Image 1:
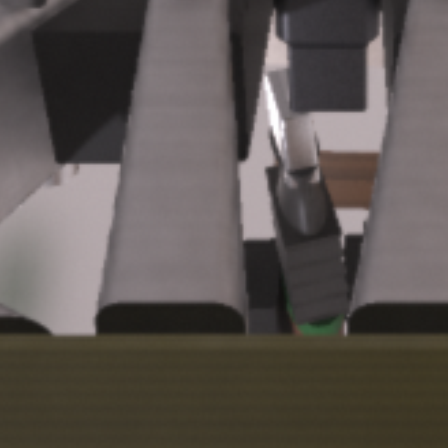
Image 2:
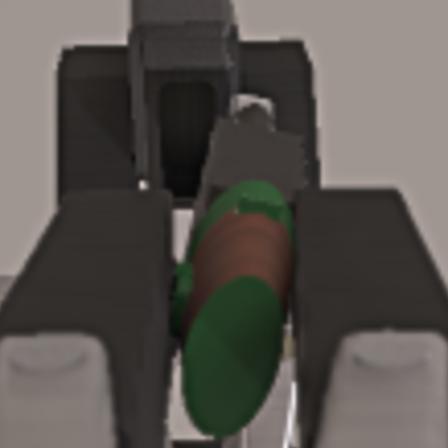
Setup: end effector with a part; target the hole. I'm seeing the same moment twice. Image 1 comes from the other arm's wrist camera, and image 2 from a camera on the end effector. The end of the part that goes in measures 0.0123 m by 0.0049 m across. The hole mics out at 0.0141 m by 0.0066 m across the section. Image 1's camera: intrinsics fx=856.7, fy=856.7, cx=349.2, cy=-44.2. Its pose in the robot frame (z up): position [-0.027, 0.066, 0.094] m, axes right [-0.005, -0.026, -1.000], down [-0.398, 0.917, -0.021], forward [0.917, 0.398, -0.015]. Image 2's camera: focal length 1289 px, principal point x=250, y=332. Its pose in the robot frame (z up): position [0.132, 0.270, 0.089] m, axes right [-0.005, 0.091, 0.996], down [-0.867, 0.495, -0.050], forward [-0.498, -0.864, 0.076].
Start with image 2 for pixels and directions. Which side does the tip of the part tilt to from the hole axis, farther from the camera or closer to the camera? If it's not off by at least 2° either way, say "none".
Farther

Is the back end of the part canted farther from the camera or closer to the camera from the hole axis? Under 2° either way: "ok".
Closer

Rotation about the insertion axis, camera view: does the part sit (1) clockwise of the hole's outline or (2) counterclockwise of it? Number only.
1

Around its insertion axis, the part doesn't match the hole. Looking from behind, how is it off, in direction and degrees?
Clockwise by 14°

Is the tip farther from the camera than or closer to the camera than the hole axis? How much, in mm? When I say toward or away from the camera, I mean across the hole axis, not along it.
Farther, 0.7 mm

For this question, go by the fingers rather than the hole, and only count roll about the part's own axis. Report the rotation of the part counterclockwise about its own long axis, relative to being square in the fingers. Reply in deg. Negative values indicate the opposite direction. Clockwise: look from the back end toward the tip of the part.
-14

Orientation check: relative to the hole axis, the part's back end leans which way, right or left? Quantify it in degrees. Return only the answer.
Left, 4°

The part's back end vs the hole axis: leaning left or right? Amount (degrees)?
Left, 4°

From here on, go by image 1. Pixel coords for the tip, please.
x=287, y=91

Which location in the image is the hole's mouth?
x=329, y=78

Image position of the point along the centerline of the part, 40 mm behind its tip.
x=313, y=292

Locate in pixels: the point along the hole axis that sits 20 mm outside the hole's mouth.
x=330, y=192

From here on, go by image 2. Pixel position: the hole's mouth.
x=188, y=140

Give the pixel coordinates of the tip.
x=241, y=146

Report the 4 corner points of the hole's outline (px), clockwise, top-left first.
x=157, y=82, x=215, y=80, x=218, y=195, x=162, y=197

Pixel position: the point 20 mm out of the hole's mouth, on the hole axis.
x=193, y=212

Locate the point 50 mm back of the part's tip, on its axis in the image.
x=232, y=347

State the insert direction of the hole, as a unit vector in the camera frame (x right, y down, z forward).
[-0.07, -0.50, 0.87]

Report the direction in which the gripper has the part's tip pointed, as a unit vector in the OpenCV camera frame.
[0.01, -0.45, 0.89]

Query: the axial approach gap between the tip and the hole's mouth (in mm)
2.1 mm

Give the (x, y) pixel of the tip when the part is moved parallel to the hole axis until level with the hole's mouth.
x=240, y=139

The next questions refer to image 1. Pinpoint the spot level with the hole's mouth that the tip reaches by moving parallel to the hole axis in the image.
x=287, y=78
